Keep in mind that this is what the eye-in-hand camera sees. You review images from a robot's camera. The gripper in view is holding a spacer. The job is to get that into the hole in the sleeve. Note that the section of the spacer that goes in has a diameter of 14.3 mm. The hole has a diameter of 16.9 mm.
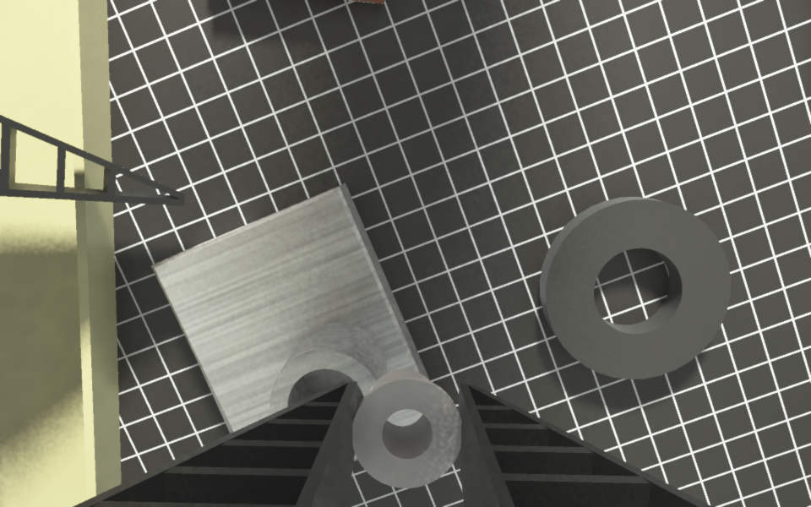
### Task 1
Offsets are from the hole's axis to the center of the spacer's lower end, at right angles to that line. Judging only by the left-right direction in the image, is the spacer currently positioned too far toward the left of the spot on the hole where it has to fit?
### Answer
No

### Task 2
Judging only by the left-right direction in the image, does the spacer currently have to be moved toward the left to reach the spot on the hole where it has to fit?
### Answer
Yes

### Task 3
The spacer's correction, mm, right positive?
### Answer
-16 mm

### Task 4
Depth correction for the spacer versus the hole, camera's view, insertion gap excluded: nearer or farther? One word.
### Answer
farther

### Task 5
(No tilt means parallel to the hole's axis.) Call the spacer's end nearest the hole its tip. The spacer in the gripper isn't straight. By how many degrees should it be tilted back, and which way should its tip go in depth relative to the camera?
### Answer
6°, tip toward the camera

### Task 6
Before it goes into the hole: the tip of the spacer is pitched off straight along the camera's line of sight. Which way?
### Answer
Away from the lens

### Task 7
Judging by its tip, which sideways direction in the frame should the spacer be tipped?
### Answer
Right

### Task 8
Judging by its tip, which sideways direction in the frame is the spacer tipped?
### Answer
Left

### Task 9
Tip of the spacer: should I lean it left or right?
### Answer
Right.
